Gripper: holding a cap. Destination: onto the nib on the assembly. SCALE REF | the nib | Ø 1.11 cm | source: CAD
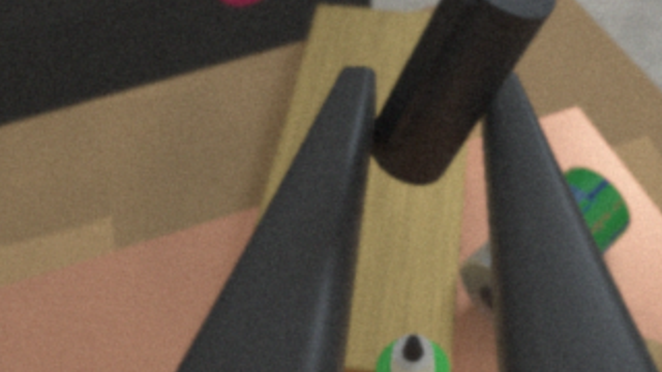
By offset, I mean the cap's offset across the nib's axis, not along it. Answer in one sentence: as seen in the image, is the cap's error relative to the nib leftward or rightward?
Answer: Its error is leftward.
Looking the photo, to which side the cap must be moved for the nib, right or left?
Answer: Right
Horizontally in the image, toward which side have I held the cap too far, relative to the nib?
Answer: The left.
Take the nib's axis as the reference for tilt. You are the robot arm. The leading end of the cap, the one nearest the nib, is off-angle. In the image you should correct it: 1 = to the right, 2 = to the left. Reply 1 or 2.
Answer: 1
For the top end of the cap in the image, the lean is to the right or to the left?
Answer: right
